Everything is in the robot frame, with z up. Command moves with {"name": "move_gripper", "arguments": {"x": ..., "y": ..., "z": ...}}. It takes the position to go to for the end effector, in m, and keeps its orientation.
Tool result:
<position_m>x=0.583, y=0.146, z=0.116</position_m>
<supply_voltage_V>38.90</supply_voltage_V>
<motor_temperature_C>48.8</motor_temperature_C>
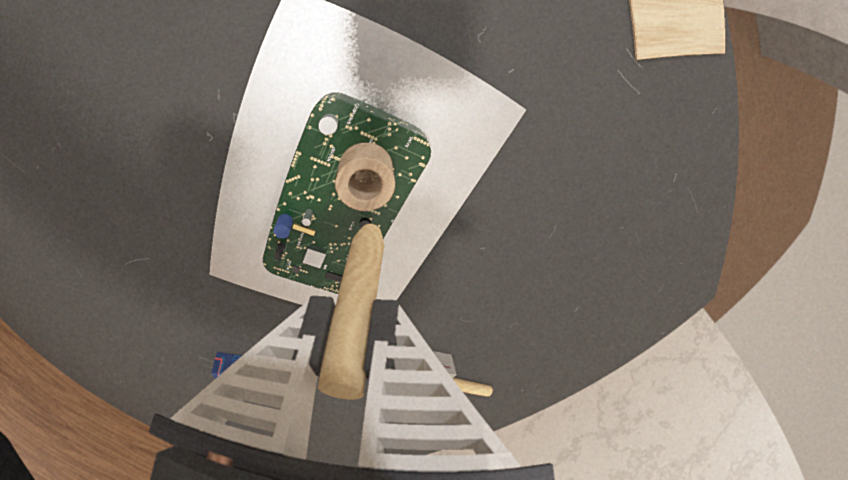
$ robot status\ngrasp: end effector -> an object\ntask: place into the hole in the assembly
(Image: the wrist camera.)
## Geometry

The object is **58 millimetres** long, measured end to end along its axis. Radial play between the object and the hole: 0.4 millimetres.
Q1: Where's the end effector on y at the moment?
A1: 0.146

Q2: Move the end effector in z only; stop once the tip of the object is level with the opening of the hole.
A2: {"name": "move_gripper", "arguments": {"x": 0.583, "y": 0.146, "z": 0.109}}
